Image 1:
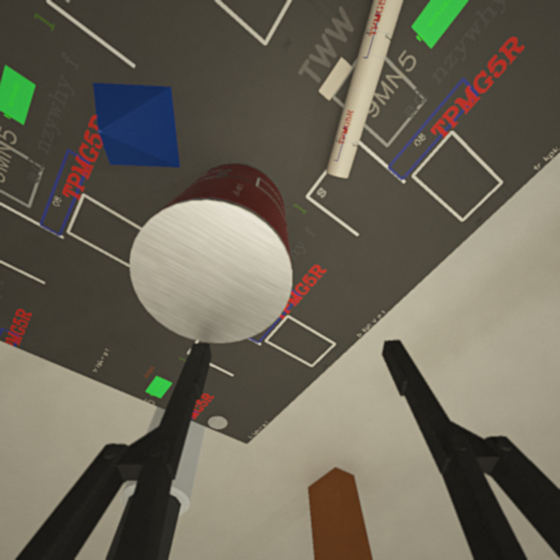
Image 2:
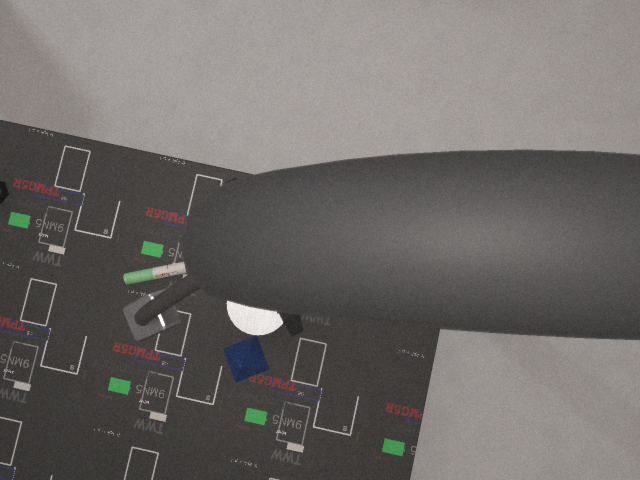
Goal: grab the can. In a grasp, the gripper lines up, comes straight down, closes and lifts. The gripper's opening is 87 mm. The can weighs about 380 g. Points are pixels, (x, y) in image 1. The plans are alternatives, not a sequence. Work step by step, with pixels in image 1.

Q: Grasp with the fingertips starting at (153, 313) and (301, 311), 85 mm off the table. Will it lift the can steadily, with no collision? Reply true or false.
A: Way in: clear.
The fingers overlap it by 25 mm from their tips.
They meet a corner or a slope.
That's too steep for friction to hold.
Answer: false

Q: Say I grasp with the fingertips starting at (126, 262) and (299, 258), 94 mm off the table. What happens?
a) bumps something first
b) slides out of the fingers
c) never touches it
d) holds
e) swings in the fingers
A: Way in: clear.
The fingers overlap it by 16 mm from their tips.
Width at the pads: 73 mm
Once gripped, the pads press on it head-on.
Weight: about 380 g
Center of mass: (228, 238), 3 mm horizontally from the middle of where it's gripped
The pads can hold that.
Answer: d

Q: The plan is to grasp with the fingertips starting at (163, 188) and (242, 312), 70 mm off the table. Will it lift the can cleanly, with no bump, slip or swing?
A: Way in: clear.
The fingers overlap it by 40 mm from their tips.
Width at the pads: 71 mm
Once gripped, the pads press on it about 15° from head-on.
Weight: about 380 g
Center of mass: (228, 238), 13 mm horizontally from the middle of where it's gripped
The pads can hold that.
Answer: Yes

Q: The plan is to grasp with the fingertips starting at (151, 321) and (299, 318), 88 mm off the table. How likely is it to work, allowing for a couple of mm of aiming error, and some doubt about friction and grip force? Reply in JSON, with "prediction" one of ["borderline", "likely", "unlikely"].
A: Way in: clear.
The fingers overlap it by 22 mm from their tips.
They only catch its edge, so the first finger pushes it aside.
Answer: {"prediction": "unlikely"}

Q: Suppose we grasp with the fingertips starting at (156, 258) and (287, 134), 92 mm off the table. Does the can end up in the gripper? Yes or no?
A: Way in: a finger hits the can at (148, 282).
Answer: No

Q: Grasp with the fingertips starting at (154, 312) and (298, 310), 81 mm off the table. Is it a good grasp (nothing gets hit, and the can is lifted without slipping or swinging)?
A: Way in: clear.
The fingers overlap it by 29 mm from their tips.
They only catch its edge, so the first finger pushes it aside.
Answer: No.
